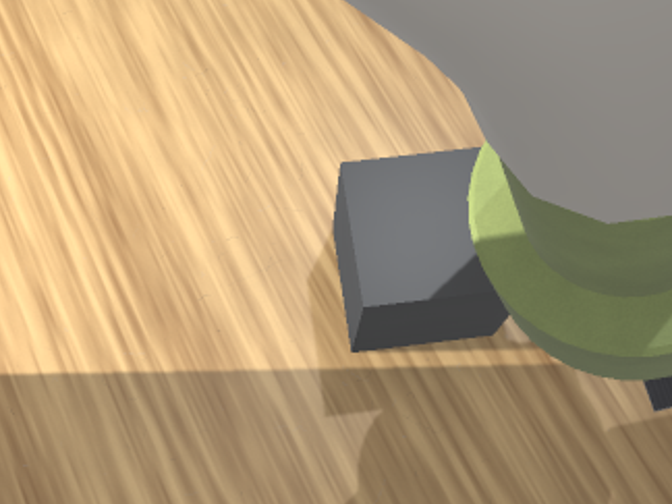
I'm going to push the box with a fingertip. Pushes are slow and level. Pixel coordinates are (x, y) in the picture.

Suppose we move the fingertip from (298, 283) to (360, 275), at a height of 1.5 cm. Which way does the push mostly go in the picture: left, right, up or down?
right

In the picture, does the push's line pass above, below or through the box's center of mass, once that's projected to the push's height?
Through it

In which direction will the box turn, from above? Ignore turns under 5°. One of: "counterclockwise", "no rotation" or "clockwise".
no rotation
